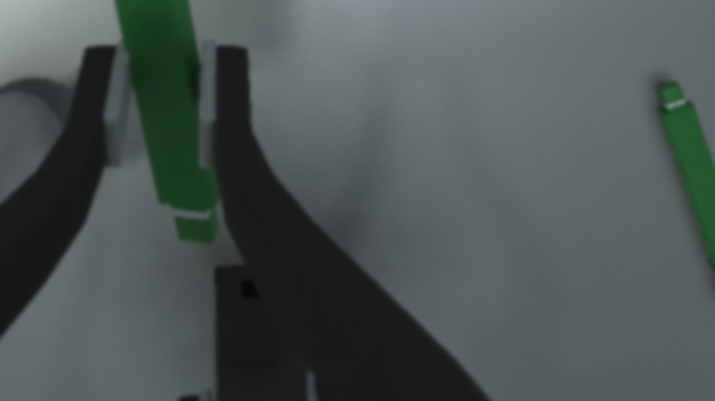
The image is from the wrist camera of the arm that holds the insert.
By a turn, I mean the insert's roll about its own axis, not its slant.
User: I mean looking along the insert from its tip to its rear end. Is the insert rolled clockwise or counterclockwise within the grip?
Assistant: counterclockwise

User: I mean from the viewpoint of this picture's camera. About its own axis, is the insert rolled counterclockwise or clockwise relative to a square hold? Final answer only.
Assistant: clockwise

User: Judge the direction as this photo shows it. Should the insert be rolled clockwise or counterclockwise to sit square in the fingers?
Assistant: counterclockwise
